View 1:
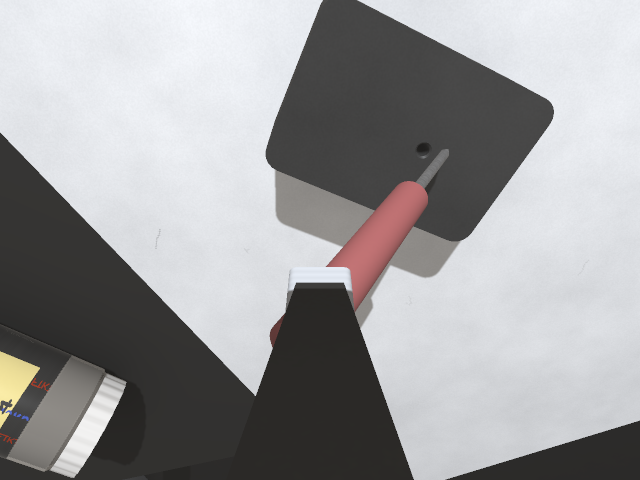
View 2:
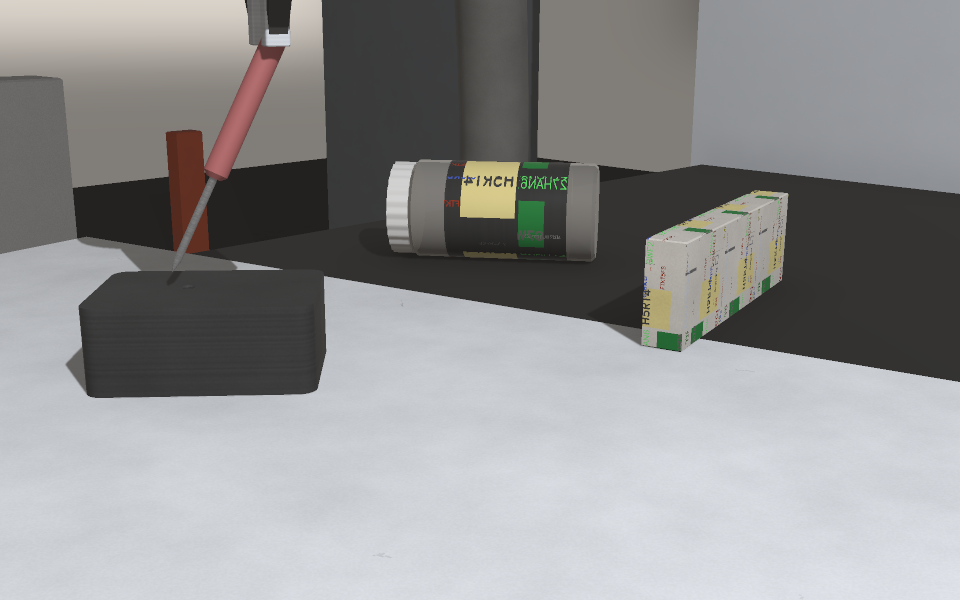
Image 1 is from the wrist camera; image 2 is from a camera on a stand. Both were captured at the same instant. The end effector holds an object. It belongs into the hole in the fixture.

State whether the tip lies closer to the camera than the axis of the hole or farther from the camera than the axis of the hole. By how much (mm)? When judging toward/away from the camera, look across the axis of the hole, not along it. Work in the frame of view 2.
4.2 mm closer

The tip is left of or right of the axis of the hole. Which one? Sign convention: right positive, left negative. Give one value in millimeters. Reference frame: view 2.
-5.5

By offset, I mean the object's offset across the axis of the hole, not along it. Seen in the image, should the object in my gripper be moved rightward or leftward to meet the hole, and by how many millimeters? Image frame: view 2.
Rightward, 5.5 mm

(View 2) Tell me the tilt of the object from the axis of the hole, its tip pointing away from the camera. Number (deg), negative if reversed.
-7

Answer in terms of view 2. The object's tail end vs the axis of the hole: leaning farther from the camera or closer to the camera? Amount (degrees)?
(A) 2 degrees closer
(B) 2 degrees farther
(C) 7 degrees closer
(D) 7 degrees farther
D

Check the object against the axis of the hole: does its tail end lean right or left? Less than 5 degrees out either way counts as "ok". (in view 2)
right
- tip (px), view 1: (447, 149)
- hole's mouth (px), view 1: (423, 150)
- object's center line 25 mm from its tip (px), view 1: (427, 176)
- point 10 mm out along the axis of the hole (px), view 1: (429, 160)
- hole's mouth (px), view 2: (188, 287)
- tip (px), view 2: (172, 271)
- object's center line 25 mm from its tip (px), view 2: (198, 211)
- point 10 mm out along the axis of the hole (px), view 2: (186, 261)
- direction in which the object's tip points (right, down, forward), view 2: [-0.41, 0.91, 0.01]
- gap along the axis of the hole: 7.5 mm
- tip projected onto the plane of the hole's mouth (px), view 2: (173, 290)
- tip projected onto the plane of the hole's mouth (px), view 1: (442, 142)
